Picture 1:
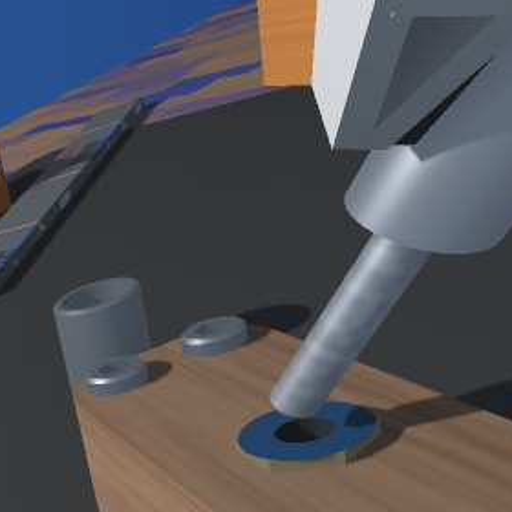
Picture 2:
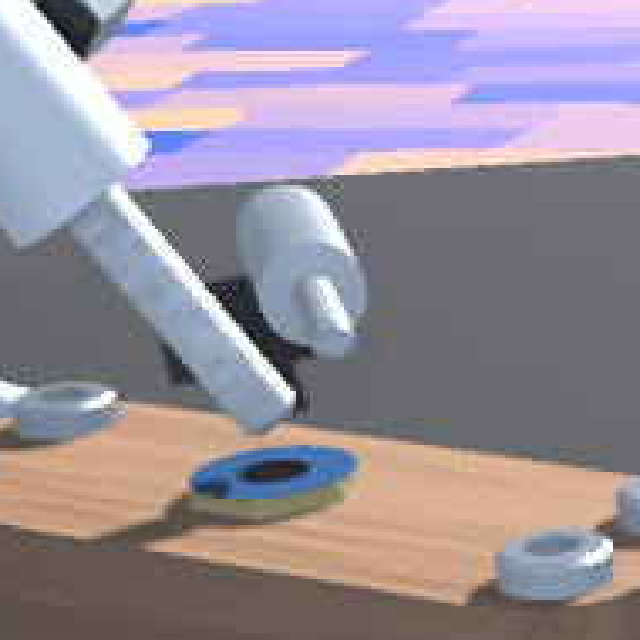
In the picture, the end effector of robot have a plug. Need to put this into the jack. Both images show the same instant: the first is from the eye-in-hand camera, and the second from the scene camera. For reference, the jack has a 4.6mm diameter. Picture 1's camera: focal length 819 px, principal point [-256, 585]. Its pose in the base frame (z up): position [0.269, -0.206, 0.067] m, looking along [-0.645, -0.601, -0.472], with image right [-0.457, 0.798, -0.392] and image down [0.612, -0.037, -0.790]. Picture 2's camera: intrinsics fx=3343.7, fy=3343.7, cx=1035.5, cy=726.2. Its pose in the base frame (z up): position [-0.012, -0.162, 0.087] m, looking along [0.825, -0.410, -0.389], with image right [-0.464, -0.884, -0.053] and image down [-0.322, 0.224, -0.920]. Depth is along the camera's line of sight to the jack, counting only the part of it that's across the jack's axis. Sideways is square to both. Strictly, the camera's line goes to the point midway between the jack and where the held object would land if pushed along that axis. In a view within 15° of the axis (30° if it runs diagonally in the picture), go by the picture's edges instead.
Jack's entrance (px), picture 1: [304, 430]
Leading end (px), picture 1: [290, 407]
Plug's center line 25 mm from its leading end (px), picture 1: [493, 109]
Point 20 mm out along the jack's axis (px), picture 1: [286, 208]
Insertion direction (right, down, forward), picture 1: [0.39, 0.79, 0.47]
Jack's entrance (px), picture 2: [273, 472]
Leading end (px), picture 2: [276, 421]
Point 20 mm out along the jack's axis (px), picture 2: [226, 159]
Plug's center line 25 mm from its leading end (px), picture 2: [5, 102]
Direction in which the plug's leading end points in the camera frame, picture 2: [0.56, 0.73, 0.40]
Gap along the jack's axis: 3.0 mm
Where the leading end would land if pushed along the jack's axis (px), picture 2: [282, 465]
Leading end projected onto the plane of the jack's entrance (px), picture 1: [292, 436]

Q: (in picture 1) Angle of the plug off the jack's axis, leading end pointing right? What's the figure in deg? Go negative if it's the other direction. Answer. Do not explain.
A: -29

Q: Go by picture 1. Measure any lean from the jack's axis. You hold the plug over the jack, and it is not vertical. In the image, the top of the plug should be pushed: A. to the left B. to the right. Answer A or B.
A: A

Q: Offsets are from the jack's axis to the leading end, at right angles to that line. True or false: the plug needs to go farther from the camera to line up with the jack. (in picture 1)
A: True

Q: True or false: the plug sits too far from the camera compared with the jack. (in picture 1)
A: False

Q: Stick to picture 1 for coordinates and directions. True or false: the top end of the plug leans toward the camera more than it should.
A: True

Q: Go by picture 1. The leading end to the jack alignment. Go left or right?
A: Right

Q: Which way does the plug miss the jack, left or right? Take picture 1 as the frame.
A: left

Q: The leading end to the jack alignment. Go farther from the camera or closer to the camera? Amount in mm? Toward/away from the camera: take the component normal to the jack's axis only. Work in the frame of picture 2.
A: Closer, 1.1 mm
